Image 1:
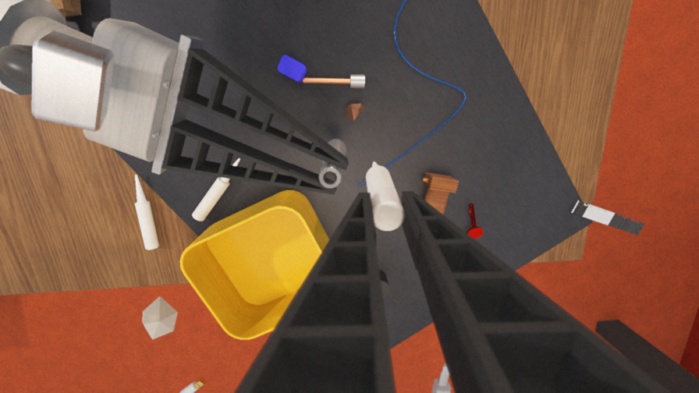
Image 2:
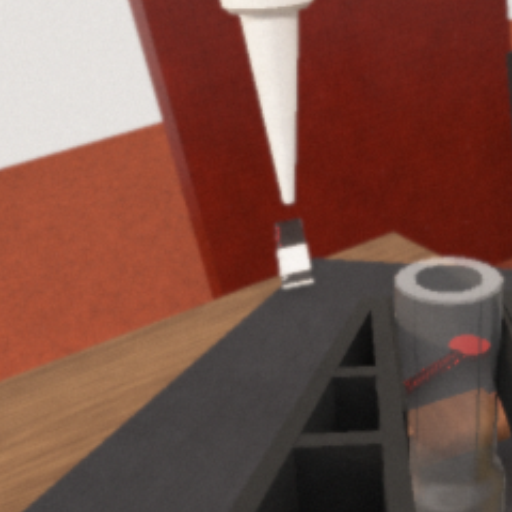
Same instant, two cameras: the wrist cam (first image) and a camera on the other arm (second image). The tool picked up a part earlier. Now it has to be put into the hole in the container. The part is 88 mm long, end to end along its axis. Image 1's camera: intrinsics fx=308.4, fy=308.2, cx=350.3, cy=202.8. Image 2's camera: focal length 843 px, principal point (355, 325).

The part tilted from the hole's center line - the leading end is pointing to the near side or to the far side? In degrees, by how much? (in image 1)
1° to the far side
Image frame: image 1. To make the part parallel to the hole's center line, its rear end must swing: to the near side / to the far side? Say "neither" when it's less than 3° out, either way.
neither
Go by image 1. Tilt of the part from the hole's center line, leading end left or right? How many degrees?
0°
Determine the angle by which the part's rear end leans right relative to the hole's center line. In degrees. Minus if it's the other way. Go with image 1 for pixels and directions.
0
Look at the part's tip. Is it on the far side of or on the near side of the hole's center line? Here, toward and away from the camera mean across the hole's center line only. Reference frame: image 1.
Near side
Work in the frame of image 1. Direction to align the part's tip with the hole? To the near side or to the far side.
Far side
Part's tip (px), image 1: (374, 162)
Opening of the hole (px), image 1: (330, 178)
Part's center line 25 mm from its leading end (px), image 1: (377, 173)
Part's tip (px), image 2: (288, 201)
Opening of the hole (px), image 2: (448, 278)
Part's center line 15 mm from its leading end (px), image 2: (279, 114)
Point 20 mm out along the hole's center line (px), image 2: (449, 148)
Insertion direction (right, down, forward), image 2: [0.04, 0.88, 0.47]
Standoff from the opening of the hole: 5.4 mm
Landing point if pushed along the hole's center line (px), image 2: (291, 230)
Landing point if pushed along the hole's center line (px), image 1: (373, 160)
